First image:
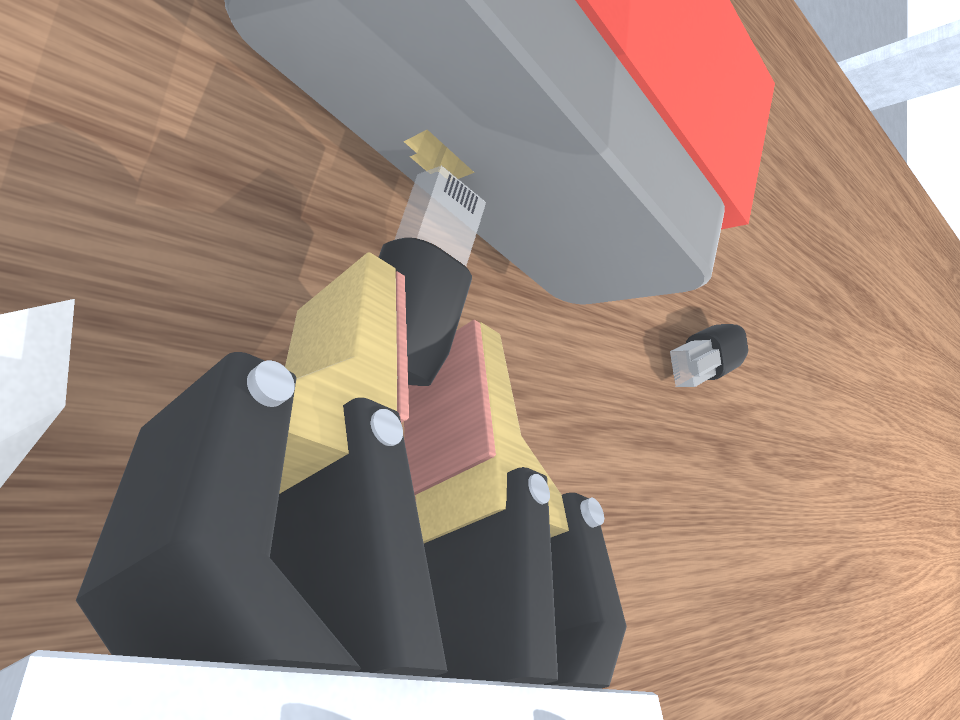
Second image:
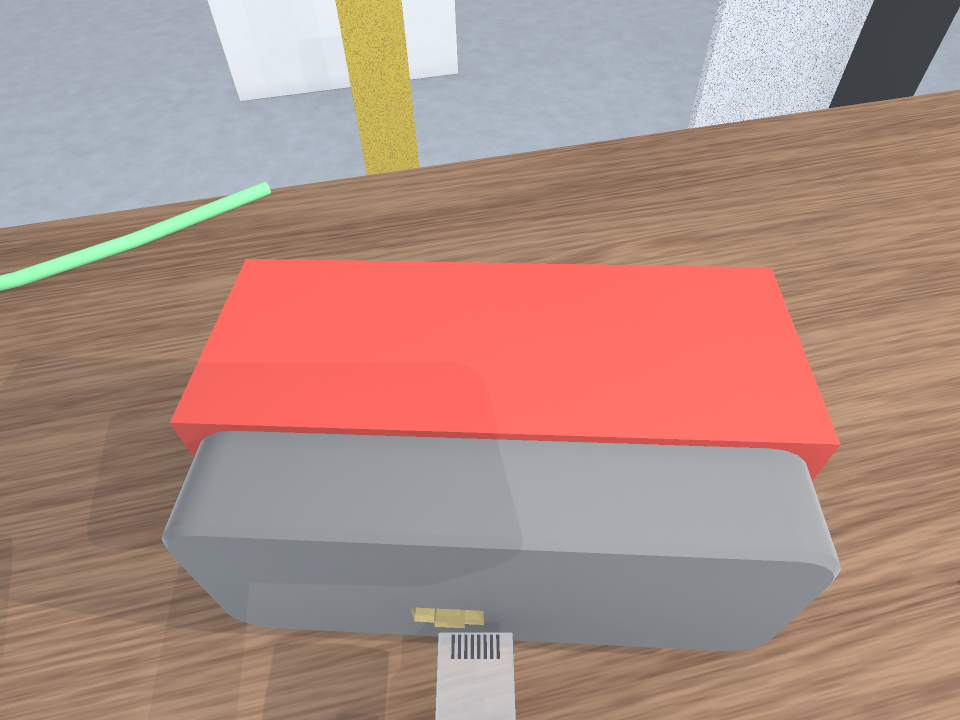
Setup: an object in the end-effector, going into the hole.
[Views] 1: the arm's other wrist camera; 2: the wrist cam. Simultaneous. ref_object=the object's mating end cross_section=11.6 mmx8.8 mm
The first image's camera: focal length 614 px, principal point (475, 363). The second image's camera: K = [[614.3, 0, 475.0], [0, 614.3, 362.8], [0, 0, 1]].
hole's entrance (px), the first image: (439, 157)
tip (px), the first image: (452, 187)
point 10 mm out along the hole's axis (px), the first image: (421, 203)
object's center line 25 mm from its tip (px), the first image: (411, 312)
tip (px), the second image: (475, 637)
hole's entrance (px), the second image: (447, 616)
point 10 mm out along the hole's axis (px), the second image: (442, 682)
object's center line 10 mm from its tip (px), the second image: (475, 707)
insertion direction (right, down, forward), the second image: [0.06, -0.76, 0.65]
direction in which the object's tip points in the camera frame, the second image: [0.00, -0.77, 0.64]
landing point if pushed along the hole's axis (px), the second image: (476, 617)
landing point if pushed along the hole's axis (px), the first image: (457, 173)
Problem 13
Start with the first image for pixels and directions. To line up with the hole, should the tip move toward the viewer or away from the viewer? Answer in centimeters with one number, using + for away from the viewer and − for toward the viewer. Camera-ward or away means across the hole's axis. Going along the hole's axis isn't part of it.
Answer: -0.24
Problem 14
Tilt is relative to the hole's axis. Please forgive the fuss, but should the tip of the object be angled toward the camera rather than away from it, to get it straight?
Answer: No
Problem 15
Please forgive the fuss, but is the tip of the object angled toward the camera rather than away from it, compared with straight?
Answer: Yes
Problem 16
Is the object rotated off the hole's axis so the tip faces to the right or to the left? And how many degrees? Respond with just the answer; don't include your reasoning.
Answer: left, 2 degrees
